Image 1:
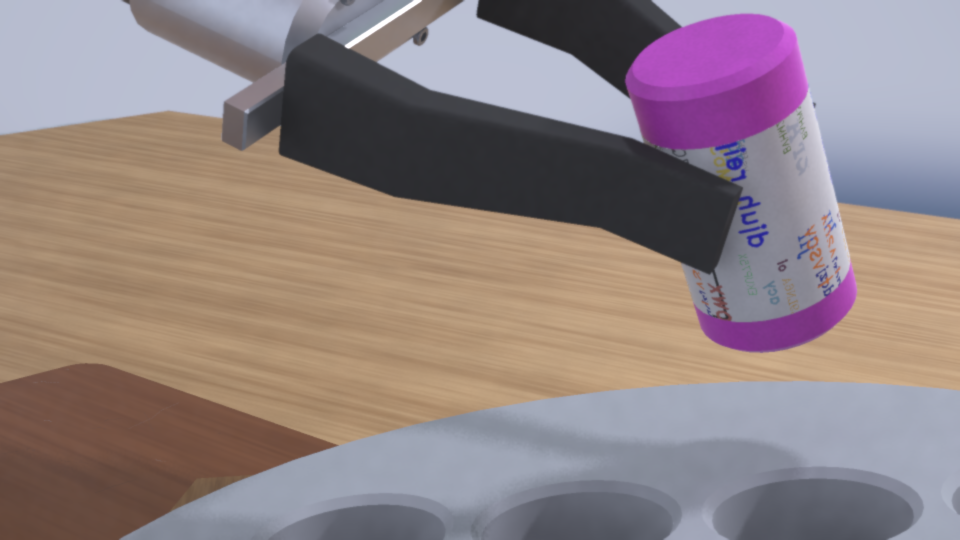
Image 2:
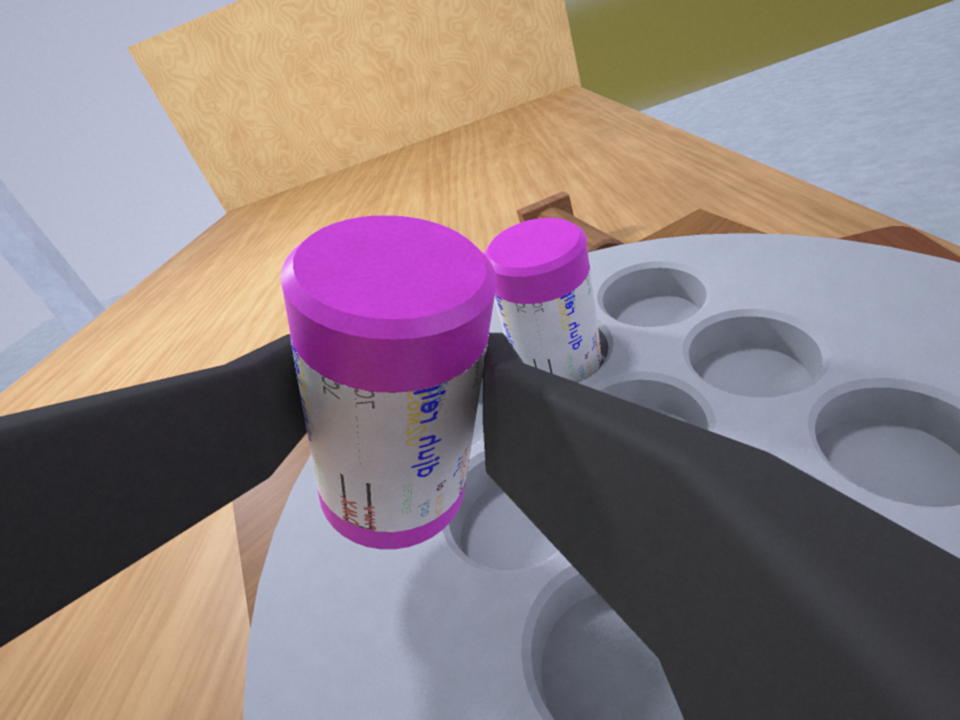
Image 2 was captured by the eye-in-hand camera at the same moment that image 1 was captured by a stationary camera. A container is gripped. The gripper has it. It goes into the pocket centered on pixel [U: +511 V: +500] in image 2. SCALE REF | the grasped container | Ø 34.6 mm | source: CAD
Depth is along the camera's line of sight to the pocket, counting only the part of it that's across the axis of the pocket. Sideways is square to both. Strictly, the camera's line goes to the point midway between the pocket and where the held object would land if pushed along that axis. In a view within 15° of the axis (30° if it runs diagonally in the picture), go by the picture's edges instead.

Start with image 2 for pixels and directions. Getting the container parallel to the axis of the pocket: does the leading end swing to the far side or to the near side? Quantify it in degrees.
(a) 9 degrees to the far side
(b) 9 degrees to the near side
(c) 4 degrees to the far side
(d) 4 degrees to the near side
b

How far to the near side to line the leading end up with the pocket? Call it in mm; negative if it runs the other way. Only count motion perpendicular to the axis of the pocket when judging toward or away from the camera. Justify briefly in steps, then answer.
Image 2: leading end at (393, 486), pocket at (511, 500)
Image 1: leading end at (778, 310), pocket at (810, 506)
Let g be the gap along the axis, d the offset away from image 2's camera, and s the offset to the right in image 2
s ≈ -26.6 mm
In image 2 it looks 13.1 mm out along the axis: 0.57 g + 0.81 d + 0.12 s = 13.1
In image 1 it looks 42.5 mm out along the axis: 0.92 g - 0.01 d - 0.39 s = 42.5
Solving: g = 34.9 mm, d = -4.4 mm
Answer: -4.4

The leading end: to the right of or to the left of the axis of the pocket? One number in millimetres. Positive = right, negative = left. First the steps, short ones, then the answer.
Leading end at (393, 486), pocket at (511, 500)
Gap along the axis ≈ 34.9 mm
Pushed straight in, it lands at (436, 556)
Its miss has a component of 91.8 px left
Scale that way ≈ 3.45 px/mm
Offset = 91.8 / 3.45 = 26.6 mm
Answer: -26.6

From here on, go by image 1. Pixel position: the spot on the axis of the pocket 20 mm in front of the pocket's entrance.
(804, 414)

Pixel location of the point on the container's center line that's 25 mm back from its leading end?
(752, 214)

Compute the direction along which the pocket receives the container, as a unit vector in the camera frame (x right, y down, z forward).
[0.11, 0.97, 0.23]

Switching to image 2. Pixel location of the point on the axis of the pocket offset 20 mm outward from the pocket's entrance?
(496, 460)

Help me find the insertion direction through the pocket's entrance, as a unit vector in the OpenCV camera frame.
[0.24, 0.73, 0.64]

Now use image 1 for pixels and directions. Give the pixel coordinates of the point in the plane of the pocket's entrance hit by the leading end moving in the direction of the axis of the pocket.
(789, 460)
